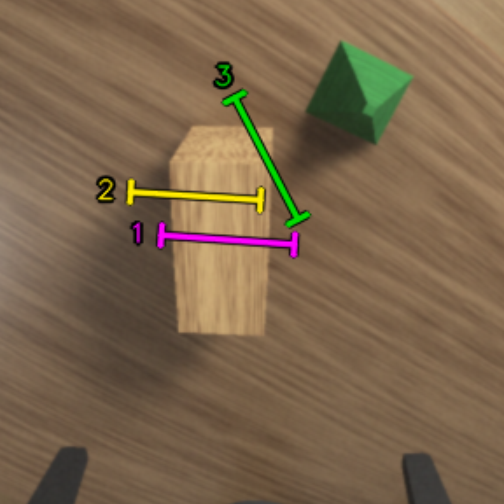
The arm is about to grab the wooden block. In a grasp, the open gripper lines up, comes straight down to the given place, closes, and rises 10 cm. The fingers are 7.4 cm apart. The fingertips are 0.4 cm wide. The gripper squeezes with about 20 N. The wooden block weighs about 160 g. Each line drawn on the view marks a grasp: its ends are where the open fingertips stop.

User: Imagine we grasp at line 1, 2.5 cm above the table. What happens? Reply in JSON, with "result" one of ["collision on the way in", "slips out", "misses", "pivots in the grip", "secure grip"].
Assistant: {"result": "secure grip"}
